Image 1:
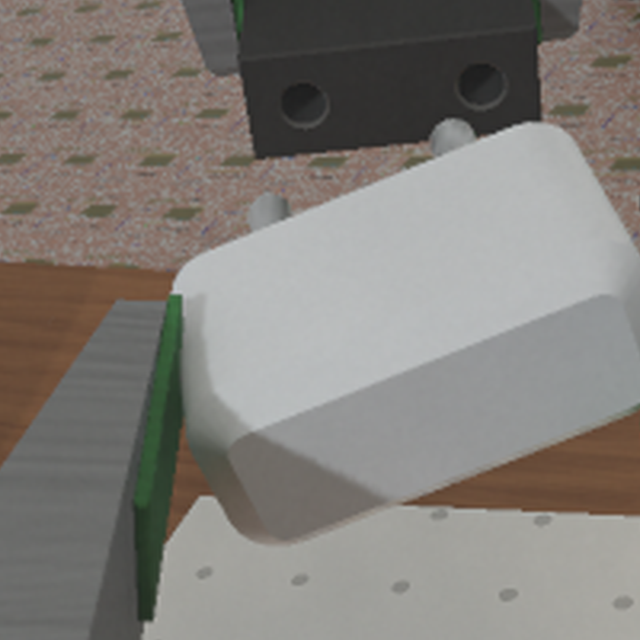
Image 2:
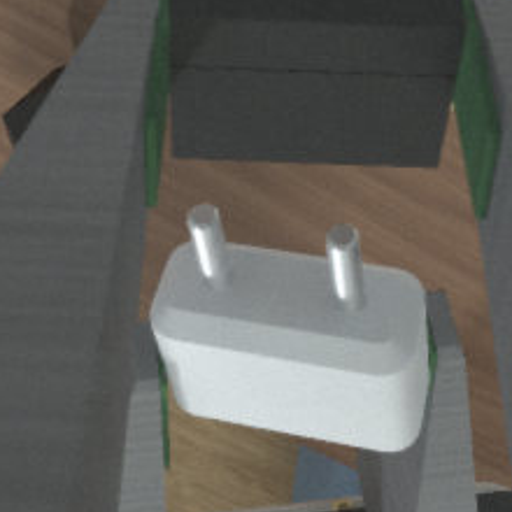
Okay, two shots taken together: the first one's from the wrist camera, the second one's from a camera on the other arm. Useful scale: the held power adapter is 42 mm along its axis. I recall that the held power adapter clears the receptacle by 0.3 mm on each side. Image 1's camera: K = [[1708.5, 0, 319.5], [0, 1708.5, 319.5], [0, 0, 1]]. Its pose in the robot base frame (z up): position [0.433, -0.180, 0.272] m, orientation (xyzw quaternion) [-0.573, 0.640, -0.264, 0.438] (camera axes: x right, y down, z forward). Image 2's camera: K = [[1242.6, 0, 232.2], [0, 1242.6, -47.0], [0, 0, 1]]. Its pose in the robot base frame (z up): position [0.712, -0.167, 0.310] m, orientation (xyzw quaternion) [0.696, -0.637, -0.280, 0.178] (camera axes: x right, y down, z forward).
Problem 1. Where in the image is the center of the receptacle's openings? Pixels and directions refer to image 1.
[391, 95]

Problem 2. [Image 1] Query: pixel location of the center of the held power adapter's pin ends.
[359, 174]

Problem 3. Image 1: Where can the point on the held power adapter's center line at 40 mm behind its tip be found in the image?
[436, 408]

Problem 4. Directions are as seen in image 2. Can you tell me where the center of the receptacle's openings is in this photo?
[303, 125]

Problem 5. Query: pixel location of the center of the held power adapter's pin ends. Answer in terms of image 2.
[270, 224]

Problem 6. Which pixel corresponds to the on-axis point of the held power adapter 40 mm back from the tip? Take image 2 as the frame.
[301, 384]

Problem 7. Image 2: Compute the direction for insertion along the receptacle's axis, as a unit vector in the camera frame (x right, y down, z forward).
[0.02, -0.74, -0.67]

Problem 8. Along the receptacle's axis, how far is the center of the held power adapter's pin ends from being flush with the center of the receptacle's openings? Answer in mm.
19 mm

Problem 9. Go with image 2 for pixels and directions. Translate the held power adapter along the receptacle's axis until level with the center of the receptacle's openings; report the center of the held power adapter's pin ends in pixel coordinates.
[277, 132]

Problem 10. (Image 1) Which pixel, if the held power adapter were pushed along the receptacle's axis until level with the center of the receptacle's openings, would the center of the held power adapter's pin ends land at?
[360, 87]

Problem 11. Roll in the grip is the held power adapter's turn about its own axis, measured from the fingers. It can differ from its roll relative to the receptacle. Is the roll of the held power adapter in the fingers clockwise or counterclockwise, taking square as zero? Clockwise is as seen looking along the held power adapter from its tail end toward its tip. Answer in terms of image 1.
Counterclockwise

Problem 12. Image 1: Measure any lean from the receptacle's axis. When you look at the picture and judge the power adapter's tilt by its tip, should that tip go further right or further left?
The tip should go further right.

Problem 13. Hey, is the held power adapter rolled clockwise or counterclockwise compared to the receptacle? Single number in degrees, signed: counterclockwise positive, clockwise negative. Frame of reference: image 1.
14

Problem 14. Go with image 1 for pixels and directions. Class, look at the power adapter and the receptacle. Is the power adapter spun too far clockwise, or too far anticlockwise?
anticlockwise

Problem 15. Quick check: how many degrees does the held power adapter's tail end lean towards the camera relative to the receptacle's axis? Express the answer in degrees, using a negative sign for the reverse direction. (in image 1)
2

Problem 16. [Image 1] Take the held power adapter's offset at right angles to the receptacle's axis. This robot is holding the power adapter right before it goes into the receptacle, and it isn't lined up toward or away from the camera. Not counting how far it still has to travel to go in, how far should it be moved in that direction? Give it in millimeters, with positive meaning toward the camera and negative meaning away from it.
-1 mm

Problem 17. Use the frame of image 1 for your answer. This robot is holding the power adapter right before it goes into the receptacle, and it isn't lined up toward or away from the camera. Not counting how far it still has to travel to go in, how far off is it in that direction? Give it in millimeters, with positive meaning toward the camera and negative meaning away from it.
+1 mm

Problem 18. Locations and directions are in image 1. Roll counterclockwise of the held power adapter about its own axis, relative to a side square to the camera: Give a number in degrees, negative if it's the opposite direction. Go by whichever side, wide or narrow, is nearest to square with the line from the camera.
4
